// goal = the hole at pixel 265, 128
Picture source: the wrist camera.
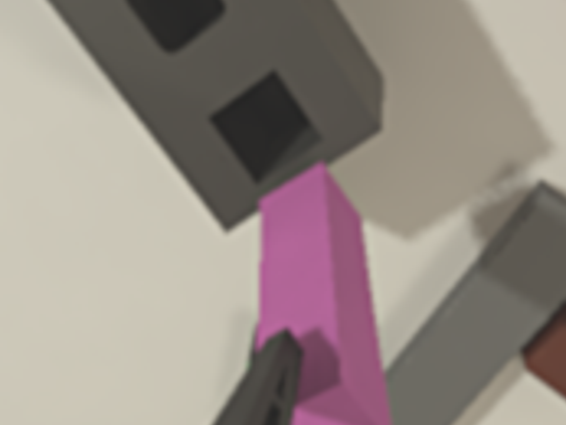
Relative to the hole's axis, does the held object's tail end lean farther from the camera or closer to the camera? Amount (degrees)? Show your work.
Tip at (311, 208)
50 mm back along its center line: (319, 346)
If it were straight, that would be at (291, 307)
The difference has a component of 31.1 px farther from the camera
At about 5.12 px/mm, that's 31.1 / 5.12 = 6.1 mm
Its tail end leans asin(6.1 / 50) = 7° that way, so its tip points closer to the camera
So: farther, 7°
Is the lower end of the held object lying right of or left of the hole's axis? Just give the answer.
right
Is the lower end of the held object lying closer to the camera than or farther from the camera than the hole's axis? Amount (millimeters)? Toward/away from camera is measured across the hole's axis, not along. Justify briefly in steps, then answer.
Tip at (311, 208), hole at (265, 128)
Gap along the axis ≈ 4.6 mm
Pushed straight in, it lands at (313, 201)
Its miss has a component of 54.9 px farther from the camera
Scale that way ≈ 4.46 px/mm
Offset = 54.9 / 4.46 = 12.3 mm
So: farther, 12.3 mm
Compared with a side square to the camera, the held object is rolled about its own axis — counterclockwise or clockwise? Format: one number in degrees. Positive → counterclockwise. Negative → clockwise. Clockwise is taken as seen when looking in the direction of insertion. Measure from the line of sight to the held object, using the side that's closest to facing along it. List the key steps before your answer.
Across its tip, its midline runs from (281, 226) to (342, 189)
Square to the camera, that would run from (275, 210) to (348, 206)
So it's rolled about 30° counterclockwise
So: 30
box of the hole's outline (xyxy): [206, 68, 324, 185]
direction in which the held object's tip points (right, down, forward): [-0.01, -0.63, 0.78]
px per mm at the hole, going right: 4.7
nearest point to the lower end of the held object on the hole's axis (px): (263, 134)
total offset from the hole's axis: 19.0 mm
